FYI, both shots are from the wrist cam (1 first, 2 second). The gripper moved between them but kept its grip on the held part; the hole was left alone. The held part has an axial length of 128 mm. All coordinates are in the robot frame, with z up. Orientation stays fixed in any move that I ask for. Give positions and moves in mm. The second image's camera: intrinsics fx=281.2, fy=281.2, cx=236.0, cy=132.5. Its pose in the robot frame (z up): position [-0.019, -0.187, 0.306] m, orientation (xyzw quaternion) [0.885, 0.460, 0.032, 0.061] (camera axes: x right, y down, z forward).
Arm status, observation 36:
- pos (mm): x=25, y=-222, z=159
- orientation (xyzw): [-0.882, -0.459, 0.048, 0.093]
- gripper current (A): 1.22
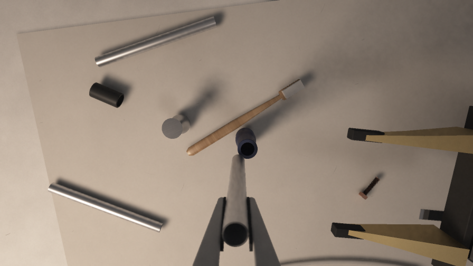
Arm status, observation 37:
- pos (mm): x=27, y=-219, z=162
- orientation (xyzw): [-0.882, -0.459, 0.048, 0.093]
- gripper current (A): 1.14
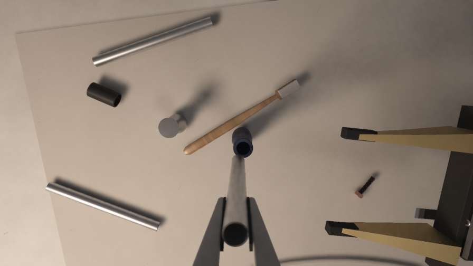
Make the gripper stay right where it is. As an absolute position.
x=27, y=-219, z=162

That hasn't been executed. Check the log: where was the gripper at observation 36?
x=25, y=-222, z=159
